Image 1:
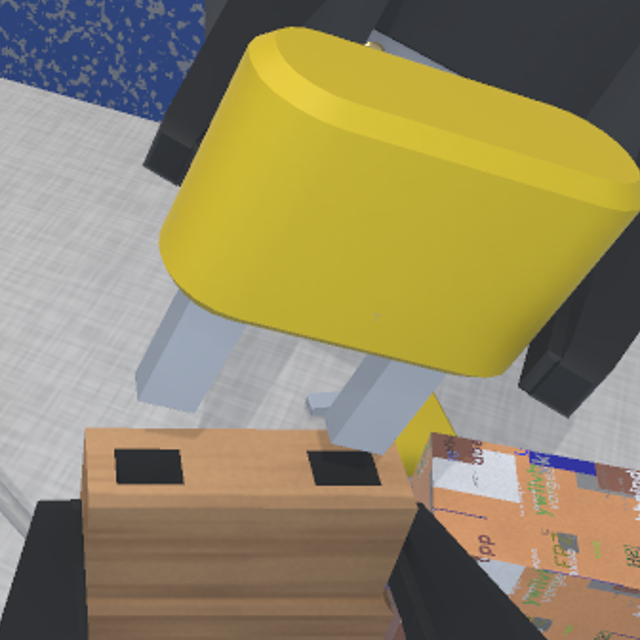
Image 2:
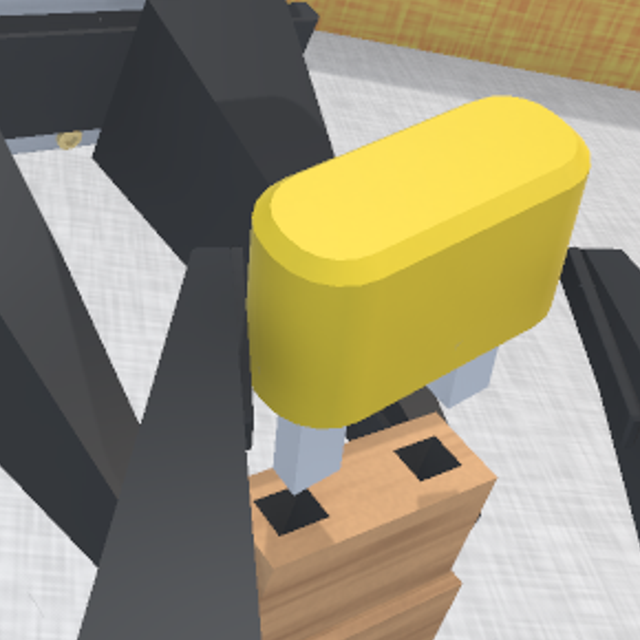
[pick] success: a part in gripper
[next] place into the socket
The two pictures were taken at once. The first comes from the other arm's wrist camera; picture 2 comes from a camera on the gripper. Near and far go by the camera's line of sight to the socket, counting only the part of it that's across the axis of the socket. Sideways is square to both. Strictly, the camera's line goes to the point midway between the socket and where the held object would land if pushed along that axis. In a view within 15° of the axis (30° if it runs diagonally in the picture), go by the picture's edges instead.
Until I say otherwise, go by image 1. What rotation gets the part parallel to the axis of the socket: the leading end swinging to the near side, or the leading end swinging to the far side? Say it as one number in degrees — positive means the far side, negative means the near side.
6

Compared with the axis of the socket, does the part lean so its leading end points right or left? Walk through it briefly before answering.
Leading end at (258, 417)
30 mm back along its center line: (404, 193)
If it were straight, that would be at (314, 181)
The difference has a component of 91.9 px right
At about 11.73 px/mm, that's 91.9 / 11.73 = 7.8 mm
Its rear end leans asin(7.8 / 30) = 15° that way, so its leading end points left
So: left

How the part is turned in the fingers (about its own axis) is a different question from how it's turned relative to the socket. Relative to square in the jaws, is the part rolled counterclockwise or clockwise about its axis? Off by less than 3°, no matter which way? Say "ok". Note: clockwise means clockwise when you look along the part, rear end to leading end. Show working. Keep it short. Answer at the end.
Across its leading end, its midline runs from (134, 390) to (376, 444)
Square in the fingers, that would run from (146, 347) to (376, 492)
So it's rolled about 31° counterclockwise
So: counterclockwise

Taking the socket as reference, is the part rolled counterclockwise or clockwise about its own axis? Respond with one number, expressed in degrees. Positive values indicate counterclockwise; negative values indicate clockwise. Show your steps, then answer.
Across its leading end, its midline runs from (134, 390) to (376, 444)
Matched to the socket, that would run from (134, 390) to (376, 443)
So it's rolled about 0°
So: 0
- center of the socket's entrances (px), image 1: (246, 467)
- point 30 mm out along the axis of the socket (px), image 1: (295, 255)
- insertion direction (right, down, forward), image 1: [-0.04, 0.75, 0.66]
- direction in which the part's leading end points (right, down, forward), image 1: [-0.31, 0.72, 0.62]
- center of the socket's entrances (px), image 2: (362, 482)
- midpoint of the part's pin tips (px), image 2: (383, 428)
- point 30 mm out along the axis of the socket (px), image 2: (450, 283)
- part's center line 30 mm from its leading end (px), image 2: (417, 240)
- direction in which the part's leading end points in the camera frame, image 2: [-0.03, 0.81, 0.58]
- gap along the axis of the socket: 8.4 mm
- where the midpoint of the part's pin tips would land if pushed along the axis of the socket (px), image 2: (361, 480)
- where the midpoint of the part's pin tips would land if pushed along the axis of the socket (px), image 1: (246, 469)

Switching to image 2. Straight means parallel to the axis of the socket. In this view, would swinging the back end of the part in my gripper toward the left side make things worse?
Yes

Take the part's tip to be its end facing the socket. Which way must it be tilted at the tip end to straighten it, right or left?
left
